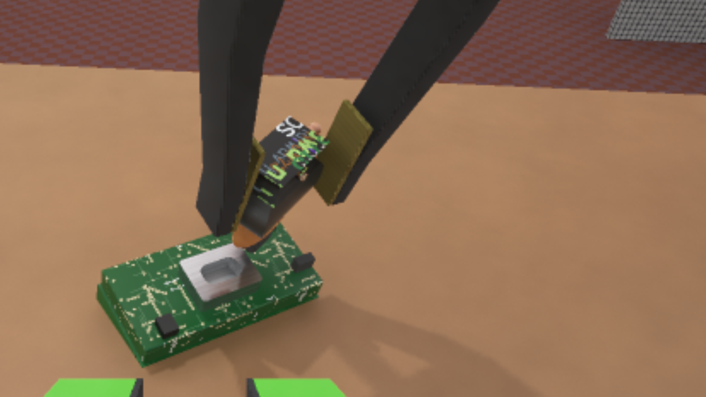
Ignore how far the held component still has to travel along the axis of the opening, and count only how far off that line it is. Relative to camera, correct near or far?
Near

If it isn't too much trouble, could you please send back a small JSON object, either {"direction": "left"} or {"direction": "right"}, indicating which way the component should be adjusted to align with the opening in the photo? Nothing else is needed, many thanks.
{"direction": "left"}

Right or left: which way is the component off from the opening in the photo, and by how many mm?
Right, 9.5 mm

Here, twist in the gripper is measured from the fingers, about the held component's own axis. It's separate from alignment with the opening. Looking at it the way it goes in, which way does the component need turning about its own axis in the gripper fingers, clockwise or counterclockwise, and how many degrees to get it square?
25° clockwise

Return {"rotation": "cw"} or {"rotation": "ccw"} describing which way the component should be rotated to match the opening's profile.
{"rotation": "cw"}

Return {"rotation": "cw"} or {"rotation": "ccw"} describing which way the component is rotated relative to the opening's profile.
{"rotation": "ccw"}

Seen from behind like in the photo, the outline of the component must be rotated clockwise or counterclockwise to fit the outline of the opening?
clockwise
